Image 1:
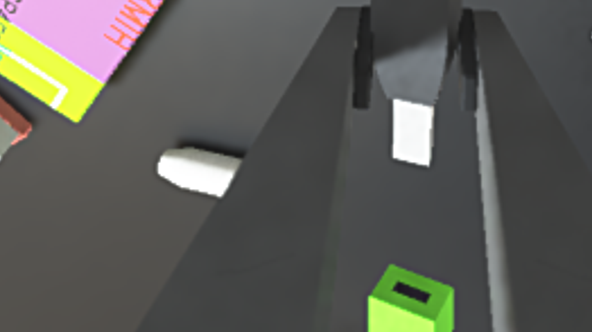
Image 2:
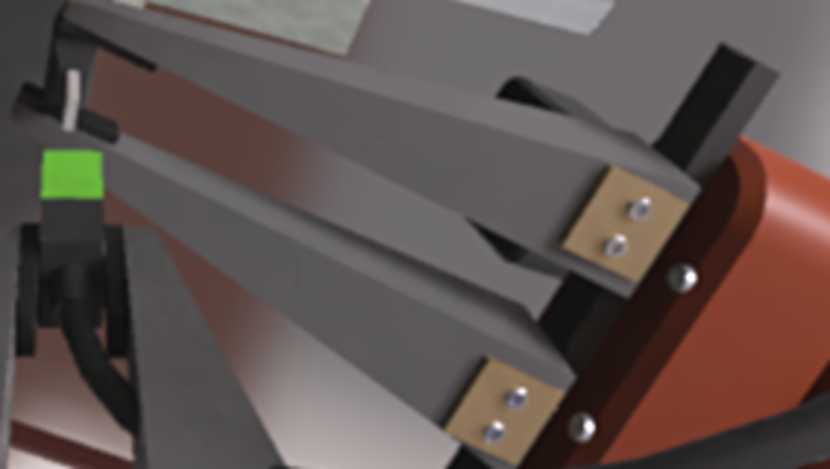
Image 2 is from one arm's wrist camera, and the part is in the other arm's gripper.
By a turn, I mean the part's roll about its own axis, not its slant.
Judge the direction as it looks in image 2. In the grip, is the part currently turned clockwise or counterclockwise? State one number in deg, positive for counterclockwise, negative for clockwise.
17

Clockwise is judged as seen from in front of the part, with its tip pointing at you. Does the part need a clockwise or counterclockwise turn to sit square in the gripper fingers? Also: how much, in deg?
17° clockwise

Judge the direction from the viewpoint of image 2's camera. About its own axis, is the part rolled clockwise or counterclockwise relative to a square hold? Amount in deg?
17° counterclockwise
